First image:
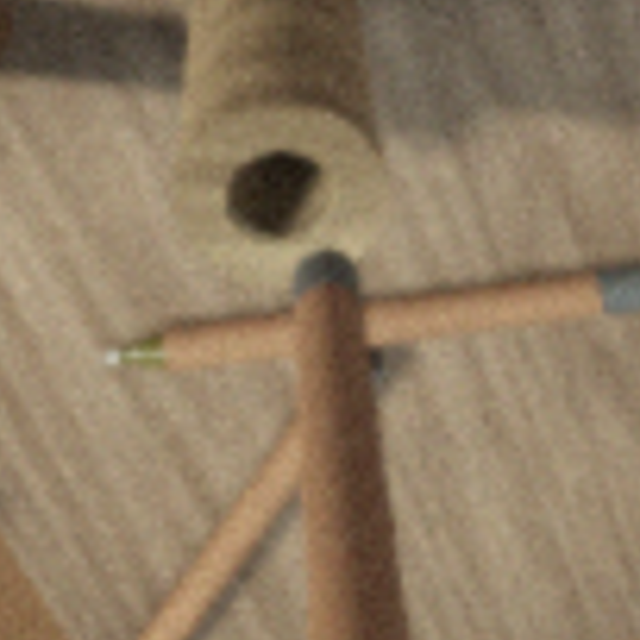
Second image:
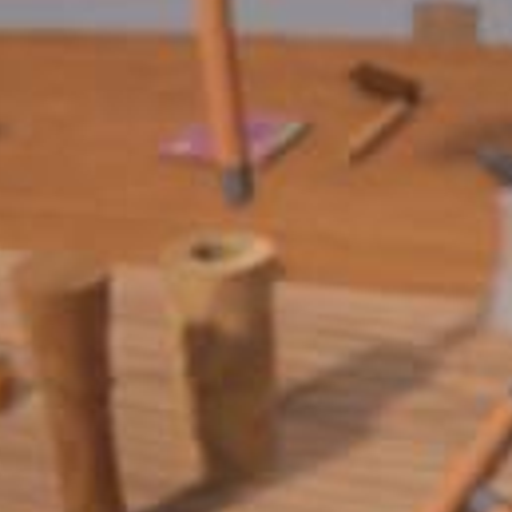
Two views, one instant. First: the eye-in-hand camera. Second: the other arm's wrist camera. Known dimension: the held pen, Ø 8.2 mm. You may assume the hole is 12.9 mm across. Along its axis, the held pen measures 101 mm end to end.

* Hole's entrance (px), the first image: [282, 198]
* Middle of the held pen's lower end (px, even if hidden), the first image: [325, 275]
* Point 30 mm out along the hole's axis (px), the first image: [287, 340]
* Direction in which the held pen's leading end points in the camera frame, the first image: [-0.08, -0.30, 0.95]
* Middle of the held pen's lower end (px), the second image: [239, 201]
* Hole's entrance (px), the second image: [217, 249]
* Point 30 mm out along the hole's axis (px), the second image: [211, 135]
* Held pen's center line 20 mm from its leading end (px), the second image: [228, 123]
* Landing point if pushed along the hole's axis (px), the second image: [241, 246]
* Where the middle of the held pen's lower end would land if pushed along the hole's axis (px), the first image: [321, 221]
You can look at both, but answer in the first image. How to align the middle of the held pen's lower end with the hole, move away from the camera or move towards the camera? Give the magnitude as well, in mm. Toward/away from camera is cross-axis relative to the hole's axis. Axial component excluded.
3.9 mm towards
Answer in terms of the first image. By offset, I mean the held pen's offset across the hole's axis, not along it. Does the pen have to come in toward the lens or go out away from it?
in
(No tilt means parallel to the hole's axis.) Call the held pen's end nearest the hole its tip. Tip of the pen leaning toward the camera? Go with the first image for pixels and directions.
No
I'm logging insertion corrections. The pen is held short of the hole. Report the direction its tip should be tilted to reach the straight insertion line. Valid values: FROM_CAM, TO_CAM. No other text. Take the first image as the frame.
TO_CAM
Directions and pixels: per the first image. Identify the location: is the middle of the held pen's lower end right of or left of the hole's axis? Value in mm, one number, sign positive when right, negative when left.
+4.8
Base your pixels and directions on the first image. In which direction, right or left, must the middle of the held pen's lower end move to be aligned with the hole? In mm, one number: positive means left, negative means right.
+4.8
